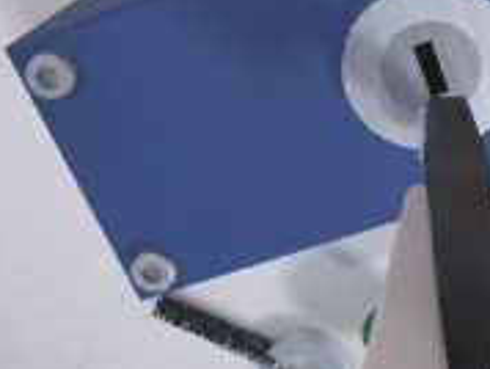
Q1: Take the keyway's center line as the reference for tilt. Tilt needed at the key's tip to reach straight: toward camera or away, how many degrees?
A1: Toward, 3°
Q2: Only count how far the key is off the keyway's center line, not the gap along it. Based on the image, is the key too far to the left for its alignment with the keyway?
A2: Yes
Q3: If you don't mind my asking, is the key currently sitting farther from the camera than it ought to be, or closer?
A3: farther
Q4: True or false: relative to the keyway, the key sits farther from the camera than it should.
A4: True
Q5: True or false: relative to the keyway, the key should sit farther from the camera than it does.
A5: False
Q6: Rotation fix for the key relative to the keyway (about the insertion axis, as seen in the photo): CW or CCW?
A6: CCW
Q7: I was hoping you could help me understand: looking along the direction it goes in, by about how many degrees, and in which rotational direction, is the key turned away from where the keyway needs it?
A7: 20° clockwise
